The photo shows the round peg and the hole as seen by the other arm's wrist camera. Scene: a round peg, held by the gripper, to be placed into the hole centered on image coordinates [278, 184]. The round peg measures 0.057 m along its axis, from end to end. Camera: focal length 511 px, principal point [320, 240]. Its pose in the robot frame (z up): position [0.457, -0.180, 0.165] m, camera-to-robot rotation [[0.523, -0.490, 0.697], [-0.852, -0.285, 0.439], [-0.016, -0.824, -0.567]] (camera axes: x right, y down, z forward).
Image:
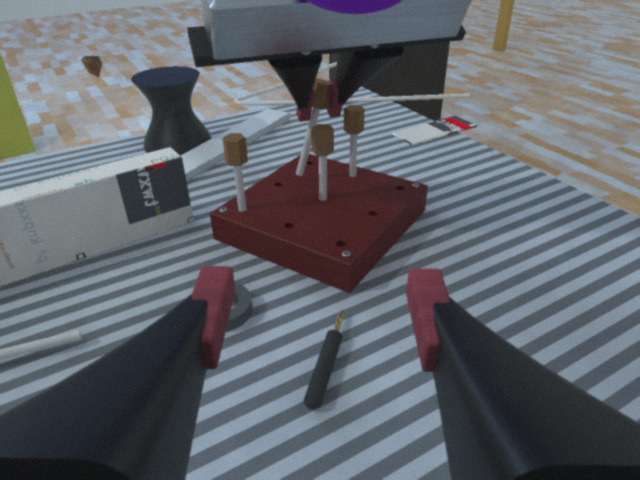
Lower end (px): [299, 174]
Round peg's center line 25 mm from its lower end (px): [309, 135]
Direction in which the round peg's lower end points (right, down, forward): [-0.25, 0.84, 0.47]
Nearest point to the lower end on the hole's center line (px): [278, 177]
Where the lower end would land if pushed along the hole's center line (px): [299, 180]
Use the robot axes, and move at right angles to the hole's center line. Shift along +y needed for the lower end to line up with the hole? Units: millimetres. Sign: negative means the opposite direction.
+8.6
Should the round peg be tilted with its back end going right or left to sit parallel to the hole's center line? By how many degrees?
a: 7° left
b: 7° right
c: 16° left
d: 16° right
c
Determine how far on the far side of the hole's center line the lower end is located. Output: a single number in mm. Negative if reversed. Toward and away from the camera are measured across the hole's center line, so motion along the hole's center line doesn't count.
+3.1
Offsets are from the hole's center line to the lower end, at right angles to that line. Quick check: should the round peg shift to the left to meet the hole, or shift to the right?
It should shift to the left.
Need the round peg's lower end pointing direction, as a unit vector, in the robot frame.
[-0.22, 0.18, -0.96]
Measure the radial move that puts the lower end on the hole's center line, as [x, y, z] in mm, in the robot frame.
[-10.1, 8.6, 0.0]
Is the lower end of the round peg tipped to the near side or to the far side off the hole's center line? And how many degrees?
Near side, 4°
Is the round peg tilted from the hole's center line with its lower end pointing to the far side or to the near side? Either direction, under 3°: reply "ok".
Near side
